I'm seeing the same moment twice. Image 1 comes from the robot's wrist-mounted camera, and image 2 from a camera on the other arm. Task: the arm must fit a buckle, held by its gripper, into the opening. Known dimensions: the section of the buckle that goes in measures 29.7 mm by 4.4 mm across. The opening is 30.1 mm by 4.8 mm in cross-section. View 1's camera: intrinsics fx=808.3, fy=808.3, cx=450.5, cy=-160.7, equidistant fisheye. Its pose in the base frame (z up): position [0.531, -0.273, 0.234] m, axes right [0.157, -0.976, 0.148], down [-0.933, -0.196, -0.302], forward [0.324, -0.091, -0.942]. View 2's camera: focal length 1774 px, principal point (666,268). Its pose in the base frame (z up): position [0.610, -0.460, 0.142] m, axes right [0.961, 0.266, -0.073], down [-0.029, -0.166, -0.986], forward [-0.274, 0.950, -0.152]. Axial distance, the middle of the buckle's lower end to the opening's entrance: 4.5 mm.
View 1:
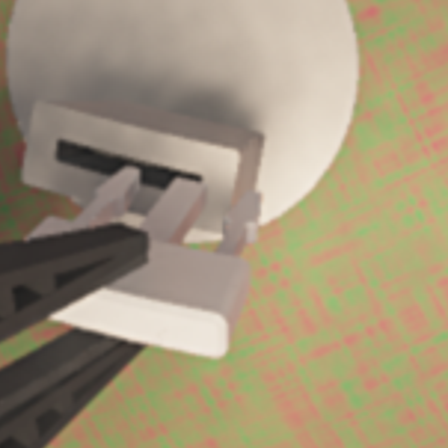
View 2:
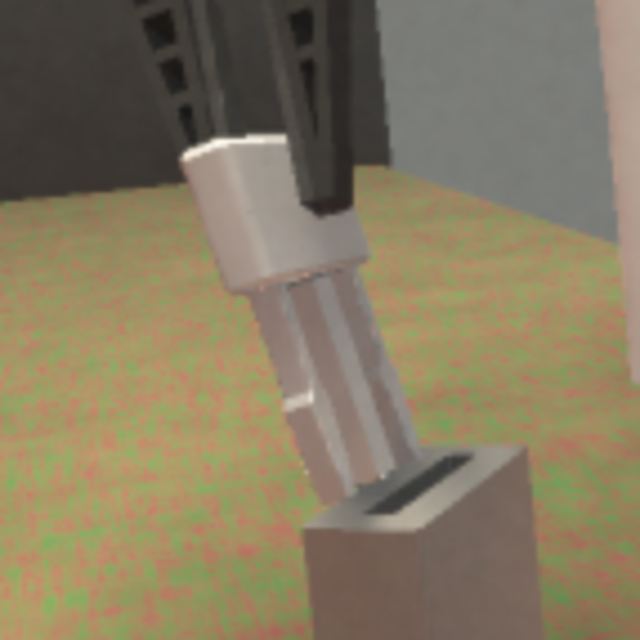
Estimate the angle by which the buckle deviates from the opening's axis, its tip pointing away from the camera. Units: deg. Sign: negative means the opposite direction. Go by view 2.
-10

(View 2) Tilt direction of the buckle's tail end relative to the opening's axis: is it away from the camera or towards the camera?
Away

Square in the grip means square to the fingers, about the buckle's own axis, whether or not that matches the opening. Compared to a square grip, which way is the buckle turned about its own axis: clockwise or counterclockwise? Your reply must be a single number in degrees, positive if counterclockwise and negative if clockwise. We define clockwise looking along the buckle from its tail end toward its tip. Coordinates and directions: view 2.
-4

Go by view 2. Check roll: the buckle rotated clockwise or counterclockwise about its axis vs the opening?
Counterclockwise

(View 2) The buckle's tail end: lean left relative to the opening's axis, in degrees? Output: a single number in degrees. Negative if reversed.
13

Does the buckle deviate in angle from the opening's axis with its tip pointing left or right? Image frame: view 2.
Right

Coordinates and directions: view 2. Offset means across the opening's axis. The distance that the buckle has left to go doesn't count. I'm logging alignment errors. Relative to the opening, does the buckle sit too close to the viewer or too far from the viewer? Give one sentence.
It sits too close to the viewer.

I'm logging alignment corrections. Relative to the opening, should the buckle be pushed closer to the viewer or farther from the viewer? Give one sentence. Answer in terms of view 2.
It should be pushed farther from the viewer.

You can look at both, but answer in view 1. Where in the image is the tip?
(192,190)

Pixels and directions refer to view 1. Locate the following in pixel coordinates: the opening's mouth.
(126,168)

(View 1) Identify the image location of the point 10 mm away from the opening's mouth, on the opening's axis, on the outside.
(113,173)

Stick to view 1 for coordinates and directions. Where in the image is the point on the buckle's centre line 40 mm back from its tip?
(121,290)

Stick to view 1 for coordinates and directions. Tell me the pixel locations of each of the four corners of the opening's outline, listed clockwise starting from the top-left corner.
(57,137), (203,175), (199,198), (53,160)

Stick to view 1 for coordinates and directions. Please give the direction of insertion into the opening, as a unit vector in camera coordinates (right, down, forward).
[-0.15, 0.30, 0.94]

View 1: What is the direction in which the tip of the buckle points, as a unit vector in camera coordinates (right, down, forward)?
[-0.04, 0.04, 1.00]

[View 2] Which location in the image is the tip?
(374,480)

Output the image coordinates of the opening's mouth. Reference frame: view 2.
(422,483)

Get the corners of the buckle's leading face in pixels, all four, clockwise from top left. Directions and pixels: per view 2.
(319,506), (396,465), (424,456), (349,497)

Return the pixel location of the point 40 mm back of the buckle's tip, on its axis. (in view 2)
(276,195)

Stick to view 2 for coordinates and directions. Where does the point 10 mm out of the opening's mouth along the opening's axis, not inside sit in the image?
(415,414)

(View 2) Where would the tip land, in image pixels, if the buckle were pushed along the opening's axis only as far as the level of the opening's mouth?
(378,512)

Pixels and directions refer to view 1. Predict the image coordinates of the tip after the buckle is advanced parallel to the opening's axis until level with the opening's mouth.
(195,187)
